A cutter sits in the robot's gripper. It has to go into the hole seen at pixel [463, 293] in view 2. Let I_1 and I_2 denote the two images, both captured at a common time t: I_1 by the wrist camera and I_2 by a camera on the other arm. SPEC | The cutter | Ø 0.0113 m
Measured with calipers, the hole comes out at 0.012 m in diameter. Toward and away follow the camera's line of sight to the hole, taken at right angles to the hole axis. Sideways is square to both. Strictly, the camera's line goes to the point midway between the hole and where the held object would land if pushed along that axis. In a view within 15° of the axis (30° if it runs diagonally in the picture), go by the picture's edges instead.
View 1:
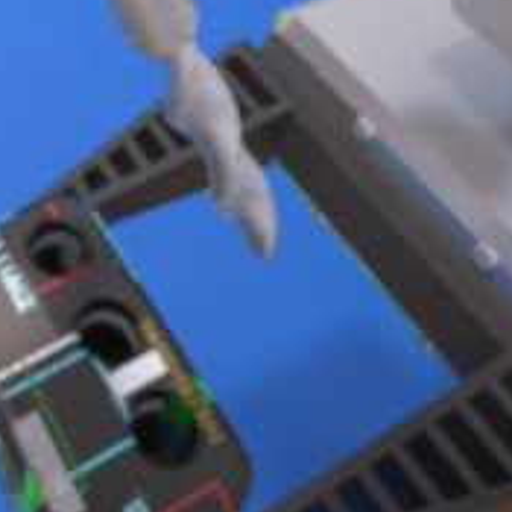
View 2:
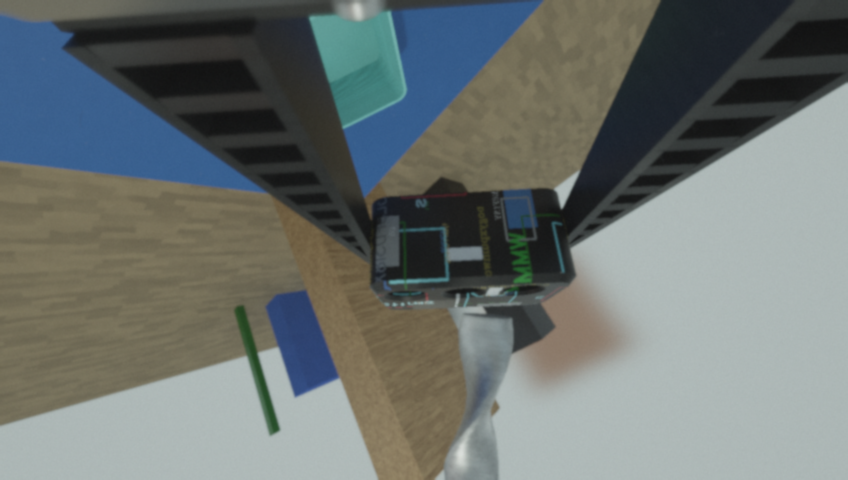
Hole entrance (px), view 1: (108, 326)
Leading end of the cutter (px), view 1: (255, 232)
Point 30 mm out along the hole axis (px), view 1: (119, 246)
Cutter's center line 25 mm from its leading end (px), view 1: (223, 163)
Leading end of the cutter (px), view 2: (487, 315)
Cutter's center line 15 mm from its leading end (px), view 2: (479, 388)
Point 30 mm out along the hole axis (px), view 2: (472, 400)
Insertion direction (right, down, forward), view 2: [-0.04, -0.92, 0.38]
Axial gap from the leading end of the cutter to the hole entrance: 12 mm
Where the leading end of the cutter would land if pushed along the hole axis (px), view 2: (481, 262)
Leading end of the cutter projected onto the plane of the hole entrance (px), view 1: (245, 263)
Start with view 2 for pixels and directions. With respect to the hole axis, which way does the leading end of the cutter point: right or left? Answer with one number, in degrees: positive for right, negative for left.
11.5
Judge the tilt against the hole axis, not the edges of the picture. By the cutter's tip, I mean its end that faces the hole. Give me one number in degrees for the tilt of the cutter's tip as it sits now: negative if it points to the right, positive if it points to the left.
-11.5°
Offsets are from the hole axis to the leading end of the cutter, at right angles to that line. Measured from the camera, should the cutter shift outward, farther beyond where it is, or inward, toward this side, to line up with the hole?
Outward
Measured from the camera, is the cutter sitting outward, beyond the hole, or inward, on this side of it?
Inward
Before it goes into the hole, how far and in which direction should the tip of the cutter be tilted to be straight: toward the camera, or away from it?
18.1° away from the camera
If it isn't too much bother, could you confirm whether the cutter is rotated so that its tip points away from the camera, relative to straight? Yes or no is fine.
No
